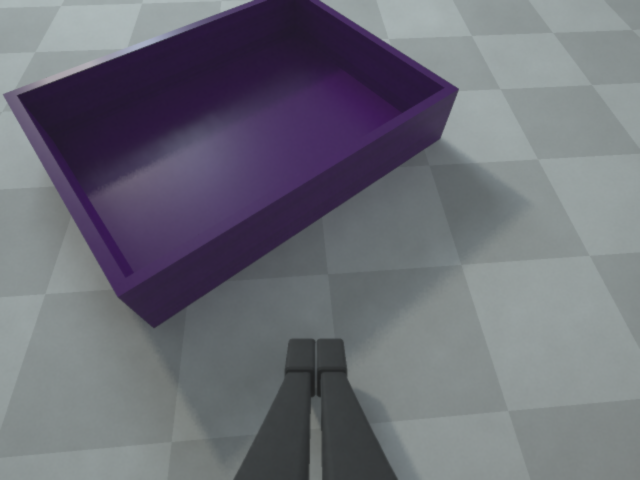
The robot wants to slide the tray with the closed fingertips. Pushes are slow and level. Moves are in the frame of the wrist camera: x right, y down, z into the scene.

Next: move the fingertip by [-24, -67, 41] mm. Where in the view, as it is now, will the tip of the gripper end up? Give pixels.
[259, 155]

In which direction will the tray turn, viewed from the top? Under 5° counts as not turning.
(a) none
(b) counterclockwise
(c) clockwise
a

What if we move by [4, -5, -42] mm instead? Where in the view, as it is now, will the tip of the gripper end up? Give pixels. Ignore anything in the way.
[335, 398]

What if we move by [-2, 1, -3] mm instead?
[308, 359]
